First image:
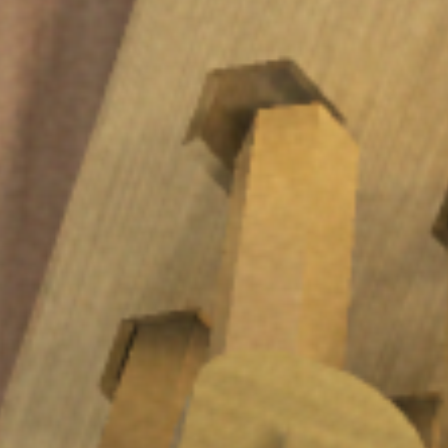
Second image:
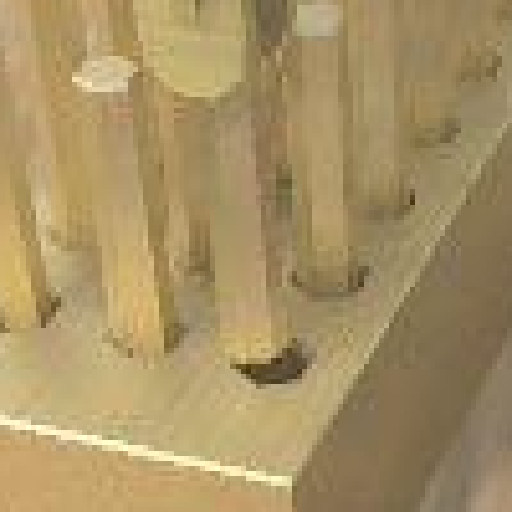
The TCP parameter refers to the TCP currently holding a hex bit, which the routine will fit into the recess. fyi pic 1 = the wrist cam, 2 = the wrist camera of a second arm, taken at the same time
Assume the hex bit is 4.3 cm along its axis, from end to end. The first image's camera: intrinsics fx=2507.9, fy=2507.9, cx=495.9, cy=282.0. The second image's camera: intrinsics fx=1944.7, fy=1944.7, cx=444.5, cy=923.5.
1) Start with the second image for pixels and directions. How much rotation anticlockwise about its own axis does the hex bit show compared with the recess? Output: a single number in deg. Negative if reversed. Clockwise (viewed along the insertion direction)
-3
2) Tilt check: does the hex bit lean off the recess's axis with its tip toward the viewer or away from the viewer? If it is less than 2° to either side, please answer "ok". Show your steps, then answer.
Tip at (256, 352)
30 mm back along its center line: (230, 98)
If it were straight, that would be at (233, 119)
The difference has a component of 25.3 px away from the viewer
At about 4.76 px/mm, that's 25.3 / 4.76 = 5.3 mm
Its tail end leans asin(5.3 / 30) = 10° that way, so its tip points toward the viewer
So: toward
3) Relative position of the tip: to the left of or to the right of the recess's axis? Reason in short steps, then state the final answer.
Tip at (256, 352), recess at (274, 360)
Gap along the axis ≈ 0.6 mm
Pushed straight in, it lands at (256, 356)
Its miss has a component of 17.6 px to the left
Scale that way ≈ 8.24 px/mm
Offset = 17.6 / 8.24 = 2.1 mm
So: left
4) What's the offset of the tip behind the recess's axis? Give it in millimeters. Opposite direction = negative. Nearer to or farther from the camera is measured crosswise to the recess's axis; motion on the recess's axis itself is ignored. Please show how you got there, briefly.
The second image: tip at (256, 352), recess at (274, 360)
The first image: tip at (298, 149), recess at (264, 132)
Let g be the gap along the axis, d the offset away from the second image's camera, and s the offset to the right in the second image
s ≈ -2.1 mm
In the second image it looks 1.1 mm out along the axis: 0.81 g + 0.58 d = 1.1
In the first image it looks 0.4 mm out along the axis: 0.35 g + 0.87 d + 0.34 s = 0.4
Solving: g = 0.6 mm, d = 1.0 mm
So: +1.0
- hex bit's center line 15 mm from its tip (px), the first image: (284, 276)
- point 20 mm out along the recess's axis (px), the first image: (231, 251)
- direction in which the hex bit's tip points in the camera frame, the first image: [-0.01, -0.55, 0.84]
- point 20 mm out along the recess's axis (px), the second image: (261, 211)
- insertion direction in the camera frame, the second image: [0.01, 0.62, 0.79]
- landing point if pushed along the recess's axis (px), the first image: (298, 145)
